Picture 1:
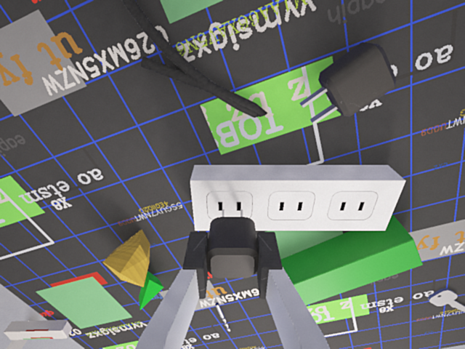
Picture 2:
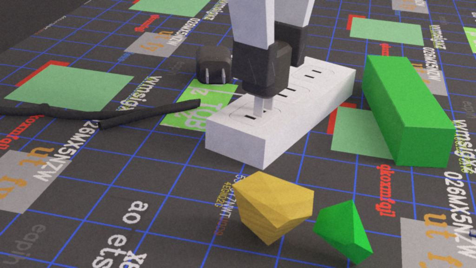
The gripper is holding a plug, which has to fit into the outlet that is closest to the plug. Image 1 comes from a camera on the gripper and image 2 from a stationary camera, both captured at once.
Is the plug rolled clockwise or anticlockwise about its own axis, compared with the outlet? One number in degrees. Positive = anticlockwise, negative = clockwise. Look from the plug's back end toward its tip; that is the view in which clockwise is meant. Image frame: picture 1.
0.0
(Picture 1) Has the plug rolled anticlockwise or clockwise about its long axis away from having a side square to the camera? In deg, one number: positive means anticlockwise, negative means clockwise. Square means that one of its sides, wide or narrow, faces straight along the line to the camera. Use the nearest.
0.0
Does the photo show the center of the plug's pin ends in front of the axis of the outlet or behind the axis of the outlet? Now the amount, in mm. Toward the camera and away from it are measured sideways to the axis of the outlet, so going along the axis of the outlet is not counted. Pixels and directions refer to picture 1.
4.4 mm behind
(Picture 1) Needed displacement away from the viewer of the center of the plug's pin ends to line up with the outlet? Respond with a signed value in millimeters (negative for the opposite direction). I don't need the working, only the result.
-4.4
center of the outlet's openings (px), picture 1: [229, 206]
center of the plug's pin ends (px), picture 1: [232, 212]
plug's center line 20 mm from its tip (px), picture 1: [232, 232]
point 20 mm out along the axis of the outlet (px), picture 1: [229, 226]
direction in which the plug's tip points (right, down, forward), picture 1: [0.00, -0.51, 0.86]
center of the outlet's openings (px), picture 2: [255, 113]
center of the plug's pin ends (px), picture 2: [262, 112]
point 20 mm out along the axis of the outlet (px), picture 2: [257, 85]
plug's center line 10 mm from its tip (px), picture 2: [264, 98]
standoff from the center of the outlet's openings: 1.3 mm
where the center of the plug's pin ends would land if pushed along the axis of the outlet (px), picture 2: [262, 114]
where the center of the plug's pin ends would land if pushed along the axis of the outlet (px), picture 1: [232, 211]
